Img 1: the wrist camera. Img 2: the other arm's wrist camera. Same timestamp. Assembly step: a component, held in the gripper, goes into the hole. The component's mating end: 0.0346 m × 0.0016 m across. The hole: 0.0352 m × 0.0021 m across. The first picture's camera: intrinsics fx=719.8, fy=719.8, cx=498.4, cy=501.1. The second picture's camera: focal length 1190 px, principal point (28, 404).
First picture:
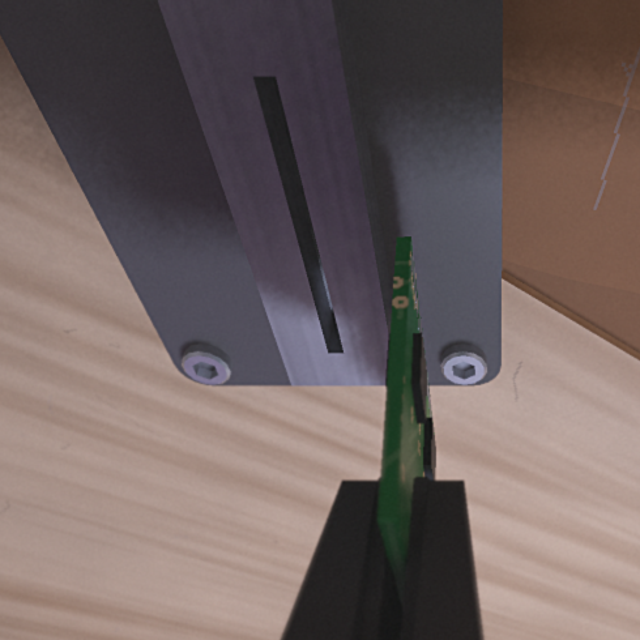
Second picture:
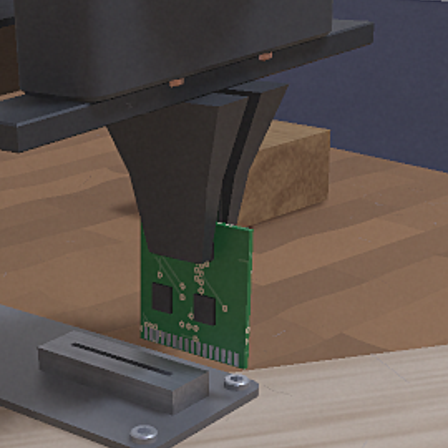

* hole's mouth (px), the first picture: (306, 239)
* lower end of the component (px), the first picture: (418, 350)
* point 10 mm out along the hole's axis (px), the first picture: (292, 299)
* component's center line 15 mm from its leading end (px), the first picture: (415, 442)
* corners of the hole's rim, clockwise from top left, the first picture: (252, 76), (275, 76), (343, 353), (328, 353)
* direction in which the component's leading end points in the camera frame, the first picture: [-0.04, -0.84, 0.55]
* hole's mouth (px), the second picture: (120, 358)
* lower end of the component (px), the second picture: (192, 352)
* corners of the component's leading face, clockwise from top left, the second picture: (140, 338), (143, 336), (248, 368), (244, 370)
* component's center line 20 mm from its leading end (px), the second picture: (193, 281)
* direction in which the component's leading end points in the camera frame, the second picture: [0.04, 0.91, 0.42]
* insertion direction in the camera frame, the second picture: [0.07, 0.90, 0.43]
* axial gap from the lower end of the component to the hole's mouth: 1.6 mm
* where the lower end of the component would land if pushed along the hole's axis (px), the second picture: (192, 358)
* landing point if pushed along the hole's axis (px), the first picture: (419, 341)
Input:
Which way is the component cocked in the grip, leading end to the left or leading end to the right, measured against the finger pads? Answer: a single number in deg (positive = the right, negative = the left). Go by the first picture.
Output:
-2.0
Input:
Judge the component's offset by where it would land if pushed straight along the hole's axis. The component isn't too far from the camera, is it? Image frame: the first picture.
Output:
Yes, it is.
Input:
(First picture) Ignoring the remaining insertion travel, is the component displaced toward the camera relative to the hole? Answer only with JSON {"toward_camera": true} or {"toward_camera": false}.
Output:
{"toward_camera": false}
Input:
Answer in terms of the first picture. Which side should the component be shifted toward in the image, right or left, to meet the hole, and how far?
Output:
Left, 15.0 mm
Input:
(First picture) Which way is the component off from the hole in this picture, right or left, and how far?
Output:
Right, 15.0 mm
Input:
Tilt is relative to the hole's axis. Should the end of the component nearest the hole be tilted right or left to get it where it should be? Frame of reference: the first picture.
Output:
right
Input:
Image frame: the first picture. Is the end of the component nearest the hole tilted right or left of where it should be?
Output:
left
